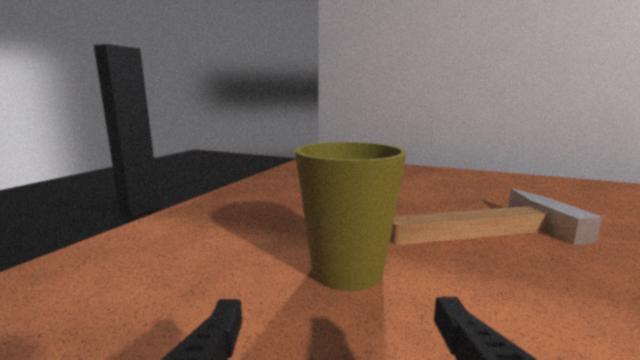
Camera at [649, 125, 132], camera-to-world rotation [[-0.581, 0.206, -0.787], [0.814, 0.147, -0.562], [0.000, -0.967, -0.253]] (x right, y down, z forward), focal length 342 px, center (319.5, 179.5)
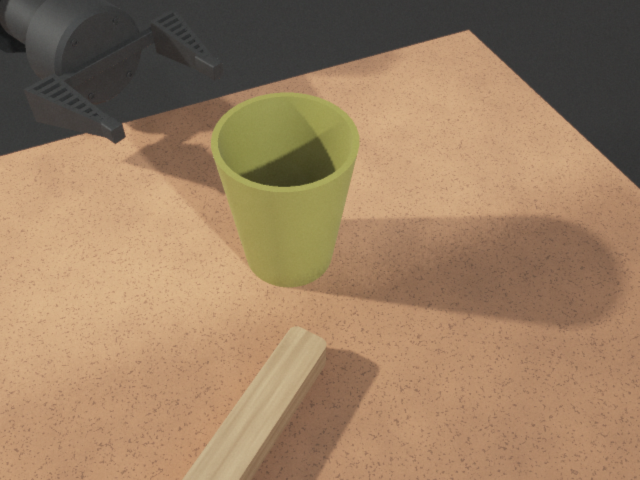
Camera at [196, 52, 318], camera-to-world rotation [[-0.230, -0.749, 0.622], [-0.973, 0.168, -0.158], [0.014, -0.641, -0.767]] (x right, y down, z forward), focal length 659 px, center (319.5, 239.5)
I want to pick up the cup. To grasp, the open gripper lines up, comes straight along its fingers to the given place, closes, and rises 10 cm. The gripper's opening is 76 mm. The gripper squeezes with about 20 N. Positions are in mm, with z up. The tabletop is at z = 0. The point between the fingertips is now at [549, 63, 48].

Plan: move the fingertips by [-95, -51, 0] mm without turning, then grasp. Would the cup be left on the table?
No.
